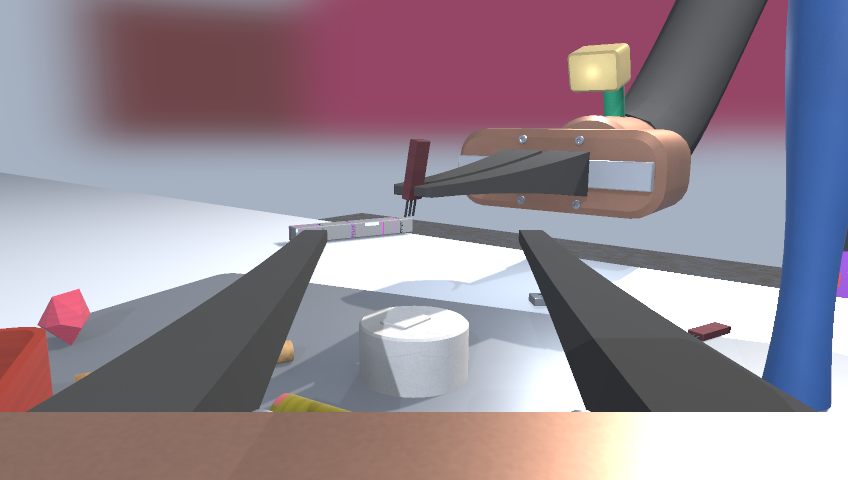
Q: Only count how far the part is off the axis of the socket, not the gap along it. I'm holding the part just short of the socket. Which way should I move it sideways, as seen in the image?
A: Left.

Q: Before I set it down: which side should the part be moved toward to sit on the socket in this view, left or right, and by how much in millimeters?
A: Left, 1.3 millimeters

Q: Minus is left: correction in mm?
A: -1.3 mm

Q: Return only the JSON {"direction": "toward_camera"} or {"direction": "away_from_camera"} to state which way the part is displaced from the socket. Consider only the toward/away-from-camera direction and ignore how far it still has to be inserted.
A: {"direction": "away_from_camera"}

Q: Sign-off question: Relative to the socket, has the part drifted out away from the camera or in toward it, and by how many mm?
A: Out away from the camera, 2.2 mm

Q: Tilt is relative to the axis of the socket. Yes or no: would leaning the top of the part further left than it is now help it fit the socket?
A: yes

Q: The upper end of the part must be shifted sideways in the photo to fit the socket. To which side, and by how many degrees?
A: Left, 8°

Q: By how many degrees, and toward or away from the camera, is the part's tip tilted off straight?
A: 6 degrees, away from the camera.
